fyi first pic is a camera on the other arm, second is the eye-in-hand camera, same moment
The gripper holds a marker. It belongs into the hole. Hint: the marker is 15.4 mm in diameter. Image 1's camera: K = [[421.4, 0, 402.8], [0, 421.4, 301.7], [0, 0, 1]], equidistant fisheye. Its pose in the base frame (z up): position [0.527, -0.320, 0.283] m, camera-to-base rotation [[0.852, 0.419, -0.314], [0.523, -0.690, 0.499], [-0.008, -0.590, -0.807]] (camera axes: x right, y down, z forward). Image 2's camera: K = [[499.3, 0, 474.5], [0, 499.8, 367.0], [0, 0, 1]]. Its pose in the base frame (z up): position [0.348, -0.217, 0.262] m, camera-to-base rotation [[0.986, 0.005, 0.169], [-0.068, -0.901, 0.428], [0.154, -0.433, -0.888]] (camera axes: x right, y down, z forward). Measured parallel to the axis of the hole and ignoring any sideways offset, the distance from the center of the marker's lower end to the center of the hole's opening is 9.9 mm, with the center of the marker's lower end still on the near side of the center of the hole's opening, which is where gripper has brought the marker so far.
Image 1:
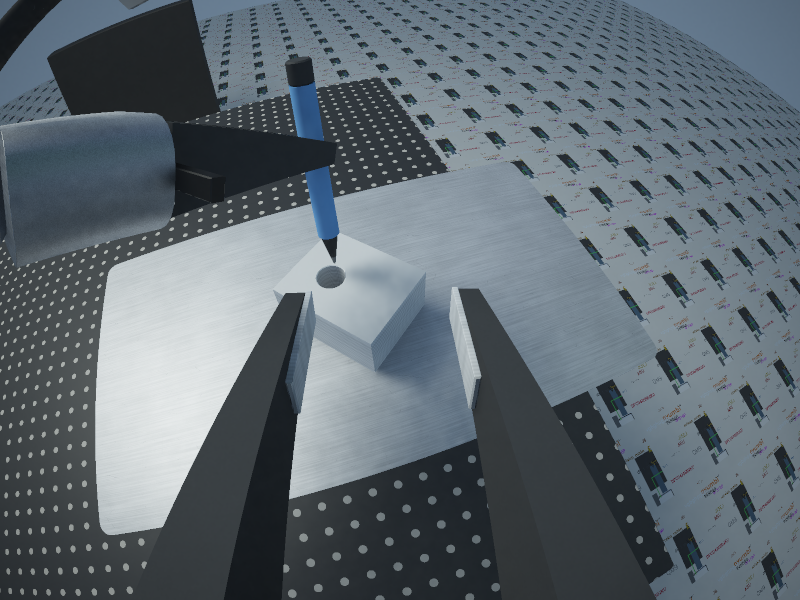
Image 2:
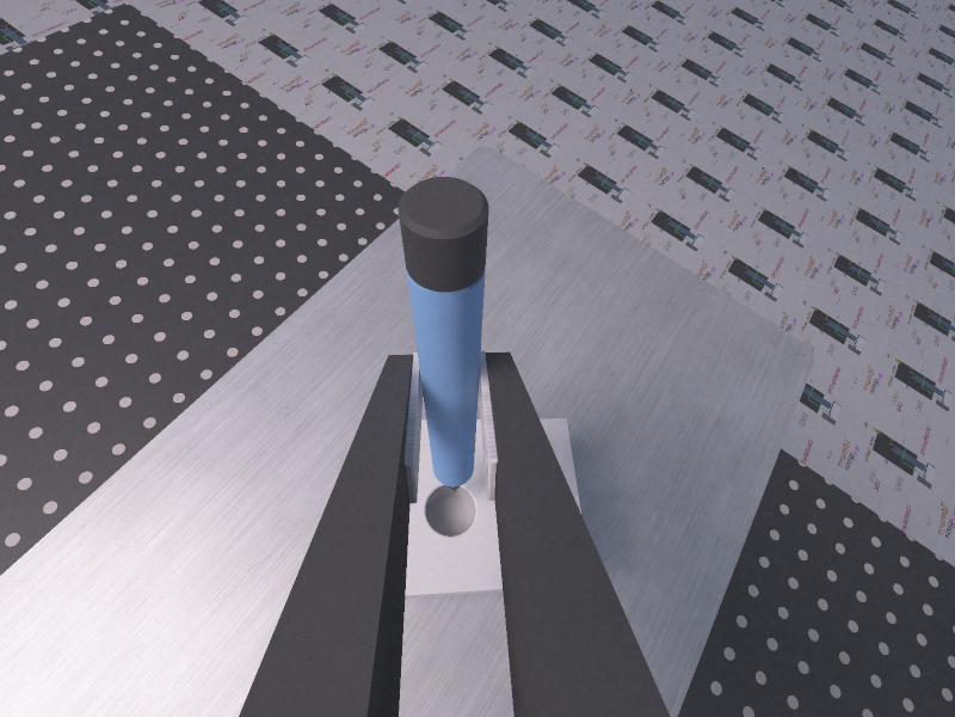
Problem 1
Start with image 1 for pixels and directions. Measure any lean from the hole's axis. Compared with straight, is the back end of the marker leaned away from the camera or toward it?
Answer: Away from the camera
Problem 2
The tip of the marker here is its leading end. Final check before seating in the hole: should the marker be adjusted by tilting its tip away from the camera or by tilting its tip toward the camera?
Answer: It should be adjusted by tilting its tip 10° away from the camera.
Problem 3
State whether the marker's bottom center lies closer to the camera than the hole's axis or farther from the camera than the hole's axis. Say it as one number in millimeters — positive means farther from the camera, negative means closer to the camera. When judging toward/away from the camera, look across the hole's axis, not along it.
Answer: 3.8
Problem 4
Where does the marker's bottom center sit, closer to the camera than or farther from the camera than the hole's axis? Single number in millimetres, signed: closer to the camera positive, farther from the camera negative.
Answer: -3.8
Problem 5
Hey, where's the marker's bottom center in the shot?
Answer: [334, 262]
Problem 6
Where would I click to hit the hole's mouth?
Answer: [330, 276]
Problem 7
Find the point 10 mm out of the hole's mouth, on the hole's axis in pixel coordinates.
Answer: [328, 267]
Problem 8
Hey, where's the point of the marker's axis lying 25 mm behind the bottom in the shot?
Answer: [329, 235]
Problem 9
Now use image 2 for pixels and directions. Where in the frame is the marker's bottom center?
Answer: [454, 490]
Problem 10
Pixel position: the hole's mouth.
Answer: [451, 509]
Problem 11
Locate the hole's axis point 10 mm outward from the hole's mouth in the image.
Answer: [453, 505]
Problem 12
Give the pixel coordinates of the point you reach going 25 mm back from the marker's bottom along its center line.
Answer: [453, 468]
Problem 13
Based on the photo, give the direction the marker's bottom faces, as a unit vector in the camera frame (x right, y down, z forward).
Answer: [-0.02, 0.53, 0.85]
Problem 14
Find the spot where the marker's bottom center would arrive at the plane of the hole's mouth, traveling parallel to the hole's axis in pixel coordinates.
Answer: [451, 495]
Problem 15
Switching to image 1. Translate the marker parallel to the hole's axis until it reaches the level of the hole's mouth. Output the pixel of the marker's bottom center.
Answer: [336, 271]
